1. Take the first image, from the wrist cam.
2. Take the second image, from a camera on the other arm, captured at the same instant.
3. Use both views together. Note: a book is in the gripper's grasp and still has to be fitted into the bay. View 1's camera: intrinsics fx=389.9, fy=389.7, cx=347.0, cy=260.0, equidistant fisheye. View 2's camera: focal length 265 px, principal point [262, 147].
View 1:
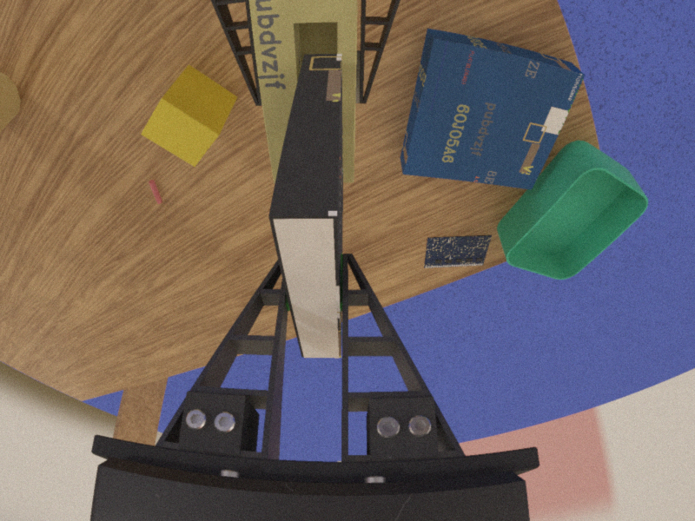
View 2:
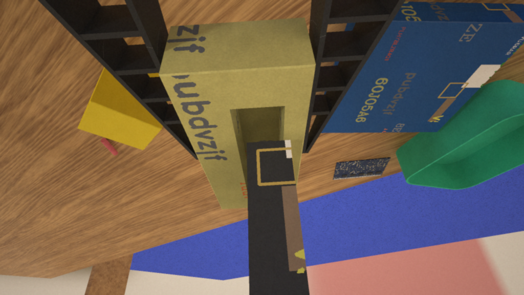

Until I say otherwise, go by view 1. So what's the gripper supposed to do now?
Shift the book 4.9 mm left and 11.8 mm towards the camera. Then push it straight in.
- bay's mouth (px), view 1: [318, 104]
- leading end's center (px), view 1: [325, 130]
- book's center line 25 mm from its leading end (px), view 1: [323, 160]
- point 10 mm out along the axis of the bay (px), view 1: [317, 114]
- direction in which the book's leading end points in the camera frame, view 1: [0.00, -0.79, 0.61]
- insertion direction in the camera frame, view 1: [0.00, -0.78, 0.63]
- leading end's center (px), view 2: [270, 186]
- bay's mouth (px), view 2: [262, 168]
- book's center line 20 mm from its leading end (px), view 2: [273, 226]
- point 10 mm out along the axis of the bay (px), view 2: [263, 187]
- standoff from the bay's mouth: 4.1 mm
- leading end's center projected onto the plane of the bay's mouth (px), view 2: [270, 179]
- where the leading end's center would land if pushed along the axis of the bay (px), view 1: [326, 125]

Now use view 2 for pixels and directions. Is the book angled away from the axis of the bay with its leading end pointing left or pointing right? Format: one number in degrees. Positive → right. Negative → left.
0

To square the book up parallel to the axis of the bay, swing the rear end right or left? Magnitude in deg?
0°
